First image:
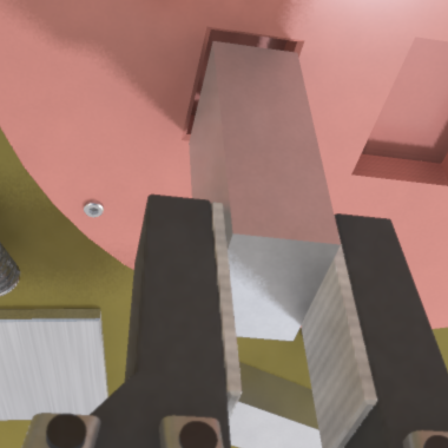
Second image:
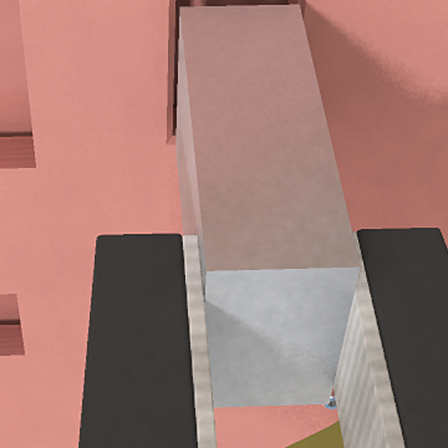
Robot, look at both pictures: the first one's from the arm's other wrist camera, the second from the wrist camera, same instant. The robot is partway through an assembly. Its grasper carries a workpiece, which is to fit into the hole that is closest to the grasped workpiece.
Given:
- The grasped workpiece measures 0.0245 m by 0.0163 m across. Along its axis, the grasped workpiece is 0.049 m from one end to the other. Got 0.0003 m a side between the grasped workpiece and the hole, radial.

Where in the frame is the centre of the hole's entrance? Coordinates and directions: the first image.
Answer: x=239, y=93
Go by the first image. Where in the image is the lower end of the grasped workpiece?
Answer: x=240, y=100
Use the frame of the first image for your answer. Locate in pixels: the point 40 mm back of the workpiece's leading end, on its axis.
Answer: x=259, y=248
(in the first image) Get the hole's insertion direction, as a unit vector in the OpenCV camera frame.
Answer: [-0.03, -0.77, 0.64]
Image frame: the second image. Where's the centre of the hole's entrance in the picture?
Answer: x=232, y=70
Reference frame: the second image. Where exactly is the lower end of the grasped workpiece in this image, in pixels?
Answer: x=233, y=80
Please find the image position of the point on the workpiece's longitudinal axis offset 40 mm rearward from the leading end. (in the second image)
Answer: x=264, y=283
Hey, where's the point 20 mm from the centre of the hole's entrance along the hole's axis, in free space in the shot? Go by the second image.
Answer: x=245, y=160
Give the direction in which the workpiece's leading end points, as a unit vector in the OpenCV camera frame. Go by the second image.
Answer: [-0.04, -0.77, 0.64]
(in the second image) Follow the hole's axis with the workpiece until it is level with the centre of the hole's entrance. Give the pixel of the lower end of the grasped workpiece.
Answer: x=232, y=70
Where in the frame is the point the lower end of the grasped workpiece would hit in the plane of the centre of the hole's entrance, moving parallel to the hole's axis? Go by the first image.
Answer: x=239, y=93
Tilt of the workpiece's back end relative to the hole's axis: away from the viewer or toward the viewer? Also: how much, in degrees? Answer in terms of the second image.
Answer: 0°
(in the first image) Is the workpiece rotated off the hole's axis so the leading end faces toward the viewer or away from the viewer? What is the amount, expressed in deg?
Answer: 0°
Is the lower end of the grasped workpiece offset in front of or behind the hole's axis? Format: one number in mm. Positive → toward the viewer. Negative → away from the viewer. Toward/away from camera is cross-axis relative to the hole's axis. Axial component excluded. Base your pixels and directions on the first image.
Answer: 0
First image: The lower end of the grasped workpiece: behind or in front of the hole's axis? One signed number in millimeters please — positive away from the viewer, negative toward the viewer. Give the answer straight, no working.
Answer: 0
